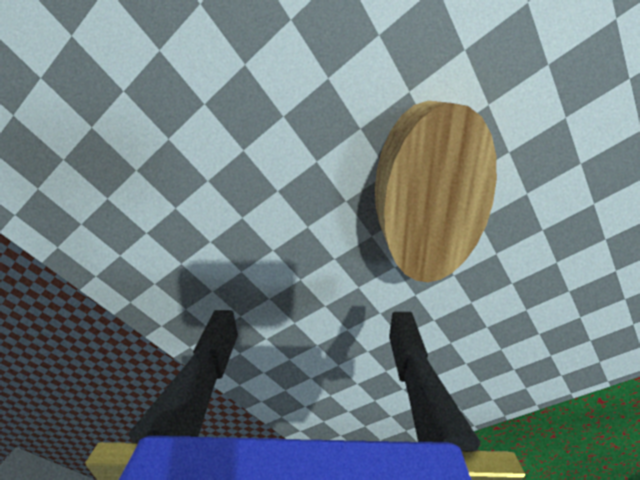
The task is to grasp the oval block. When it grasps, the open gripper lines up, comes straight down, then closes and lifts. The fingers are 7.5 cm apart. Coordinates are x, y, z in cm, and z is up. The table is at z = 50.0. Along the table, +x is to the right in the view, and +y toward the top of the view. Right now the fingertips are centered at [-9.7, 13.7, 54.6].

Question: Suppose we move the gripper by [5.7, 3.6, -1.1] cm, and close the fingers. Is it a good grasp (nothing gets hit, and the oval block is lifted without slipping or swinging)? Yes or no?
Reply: No

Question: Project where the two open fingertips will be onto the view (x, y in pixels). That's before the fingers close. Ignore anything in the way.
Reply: [355, 250] and [521, 251]
